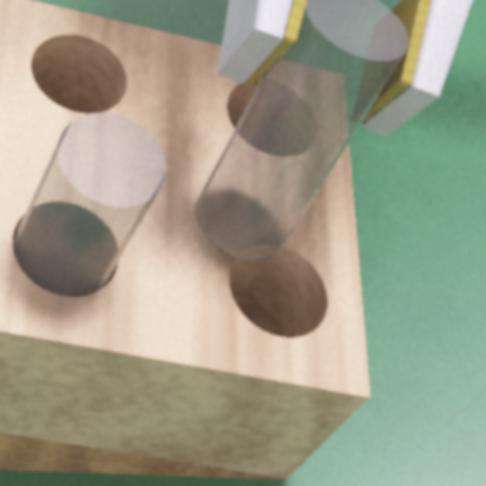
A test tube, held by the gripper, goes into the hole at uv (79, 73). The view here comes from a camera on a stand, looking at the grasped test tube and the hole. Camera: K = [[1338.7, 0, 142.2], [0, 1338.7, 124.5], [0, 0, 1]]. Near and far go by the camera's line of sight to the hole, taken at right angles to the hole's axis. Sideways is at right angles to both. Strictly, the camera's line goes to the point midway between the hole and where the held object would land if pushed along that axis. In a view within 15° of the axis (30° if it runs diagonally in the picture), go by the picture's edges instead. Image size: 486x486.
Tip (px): (238,225)
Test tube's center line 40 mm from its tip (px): (334,61)
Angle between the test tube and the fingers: 61°
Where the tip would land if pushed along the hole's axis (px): (236,229)
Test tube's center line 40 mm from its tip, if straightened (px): (332,89)

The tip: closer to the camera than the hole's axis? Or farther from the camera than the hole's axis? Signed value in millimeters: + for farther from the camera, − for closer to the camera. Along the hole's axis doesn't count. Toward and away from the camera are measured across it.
-14.4

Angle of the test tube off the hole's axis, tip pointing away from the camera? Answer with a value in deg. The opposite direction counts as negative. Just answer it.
-9

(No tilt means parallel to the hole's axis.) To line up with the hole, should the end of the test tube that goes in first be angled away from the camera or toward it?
away
